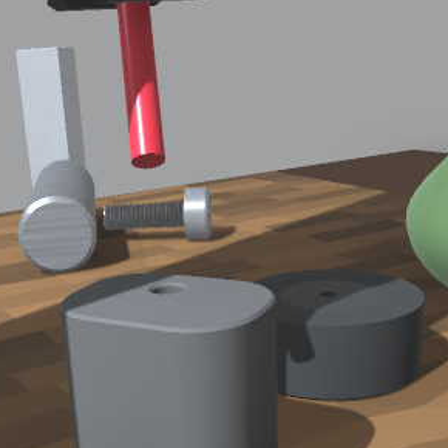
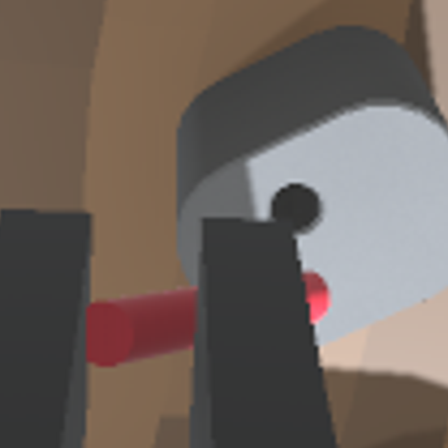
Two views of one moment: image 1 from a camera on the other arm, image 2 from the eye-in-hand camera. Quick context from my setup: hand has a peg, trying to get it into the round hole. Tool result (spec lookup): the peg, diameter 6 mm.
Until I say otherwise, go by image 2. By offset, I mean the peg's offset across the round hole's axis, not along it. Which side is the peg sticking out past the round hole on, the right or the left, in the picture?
left
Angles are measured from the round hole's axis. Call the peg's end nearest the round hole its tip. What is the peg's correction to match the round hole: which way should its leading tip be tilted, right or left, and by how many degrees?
Left, 24 degrees
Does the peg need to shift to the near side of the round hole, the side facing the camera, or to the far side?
near
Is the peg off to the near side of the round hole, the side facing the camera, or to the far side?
far
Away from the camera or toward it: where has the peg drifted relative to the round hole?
Away from it
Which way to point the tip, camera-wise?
Toward the camera.
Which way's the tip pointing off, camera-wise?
Away from the camera.
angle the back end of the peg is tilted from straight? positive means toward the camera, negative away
+24°
